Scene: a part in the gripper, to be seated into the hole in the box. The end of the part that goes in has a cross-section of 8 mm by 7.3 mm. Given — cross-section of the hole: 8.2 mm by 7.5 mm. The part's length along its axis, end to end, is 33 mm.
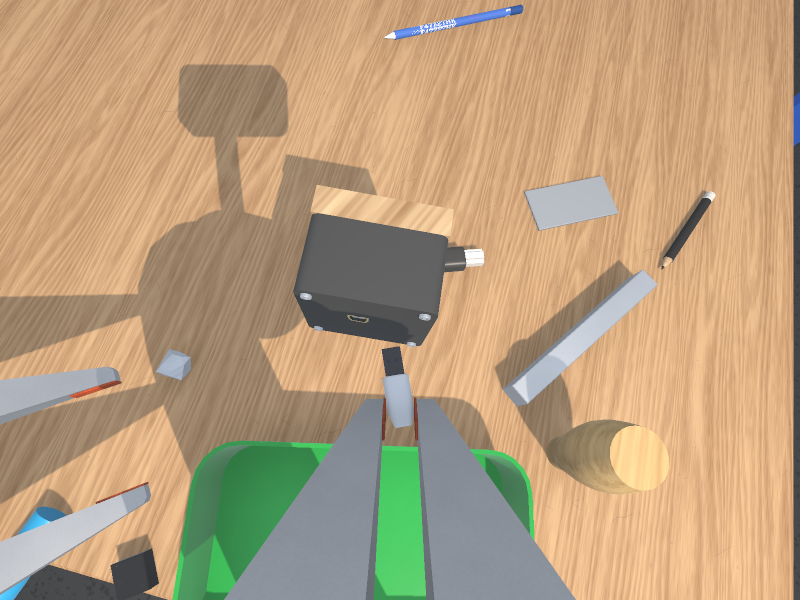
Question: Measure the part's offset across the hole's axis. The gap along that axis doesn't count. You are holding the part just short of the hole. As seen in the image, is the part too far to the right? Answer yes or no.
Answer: Yes
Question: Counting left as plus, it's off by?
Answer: -17 mm
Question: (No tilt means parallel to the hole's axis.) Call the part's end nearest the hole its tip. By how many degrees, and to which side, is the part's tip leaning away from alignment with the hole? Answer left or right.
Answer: 19 degrees, left
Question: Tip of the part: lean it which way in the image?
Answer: Right
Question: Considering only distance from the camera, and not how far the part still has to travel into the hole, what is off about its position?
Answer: It is too close to the camera
